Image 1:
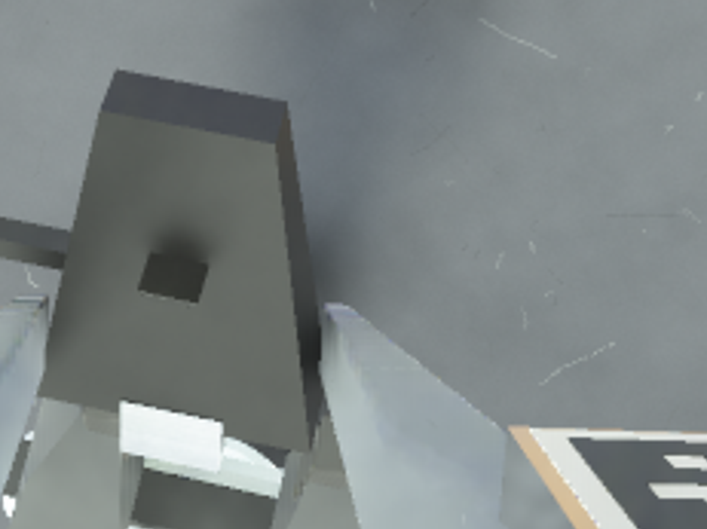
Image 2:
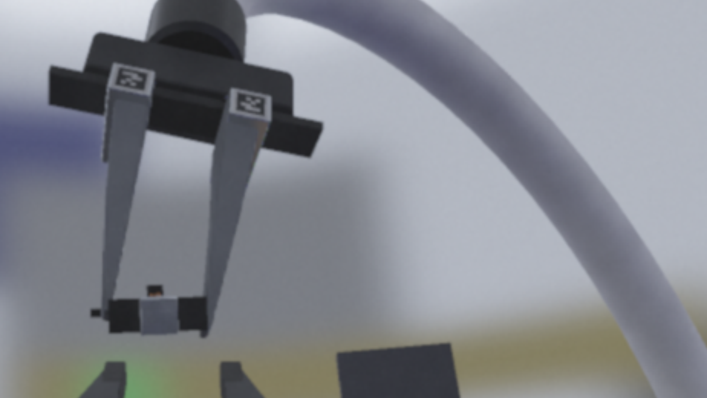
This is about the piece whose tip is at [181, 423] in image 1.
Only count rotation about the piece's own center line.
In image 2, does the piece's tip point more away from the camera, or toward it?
toward
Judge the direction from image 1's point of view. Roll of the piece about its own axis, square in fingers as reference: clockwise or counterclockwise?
clockwise
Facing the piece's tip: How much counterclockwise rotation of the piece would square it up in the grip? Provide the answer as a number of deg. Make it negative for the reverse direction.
-12
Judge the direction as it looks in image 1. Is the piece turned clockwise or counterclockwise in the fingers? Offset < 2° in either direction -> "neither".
clockwise
